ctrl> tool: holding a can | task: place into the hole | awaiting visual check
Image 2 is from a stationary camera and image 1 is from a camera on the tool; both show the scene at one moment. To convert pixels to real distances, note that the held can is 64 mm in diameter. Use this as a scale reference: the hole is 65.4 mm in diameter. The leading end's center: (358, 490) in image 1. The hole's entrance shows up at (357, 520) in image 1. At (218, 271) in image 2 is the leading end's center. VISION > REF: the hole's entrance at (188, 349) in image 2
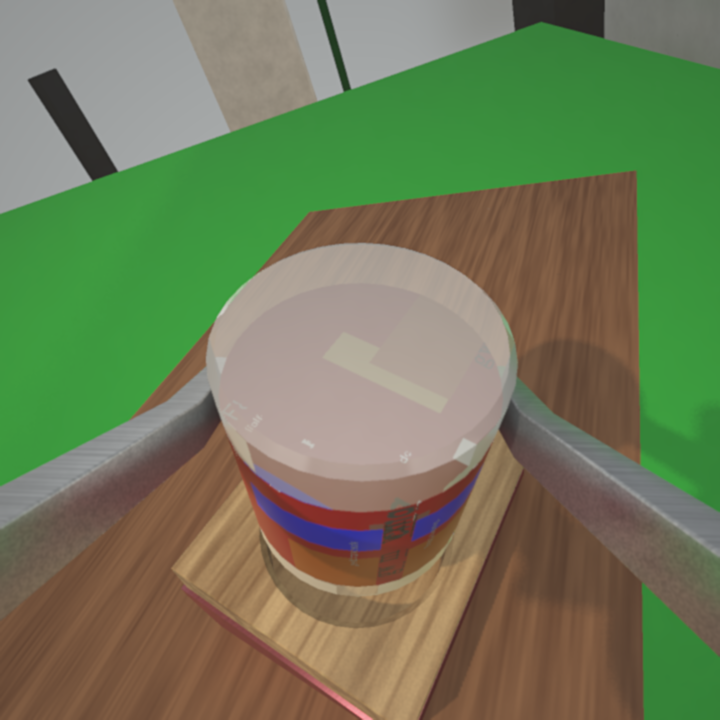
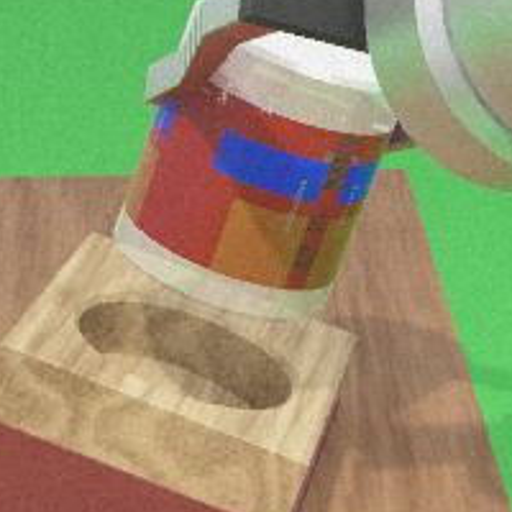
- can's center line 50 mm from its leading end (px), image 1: (360, 400)
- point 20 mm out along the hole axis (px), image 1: (357, 497)
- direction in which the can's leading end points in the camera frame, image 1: [-0.02, 0.64, 0.77]
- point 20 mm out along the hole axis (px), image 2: (211, 288)
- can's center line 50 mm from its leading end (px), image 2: (276, 114)
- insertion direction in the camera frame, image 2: [-0.35, 0.89, 0.29]
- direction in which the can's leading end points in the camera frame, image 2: [-0.35, 0.89, 0.29]
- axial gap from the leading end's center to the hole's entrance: 25.7 mm
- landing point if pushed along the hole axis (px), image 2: (188, 349)
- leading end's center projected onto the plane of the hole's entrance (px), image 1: (357, 522)
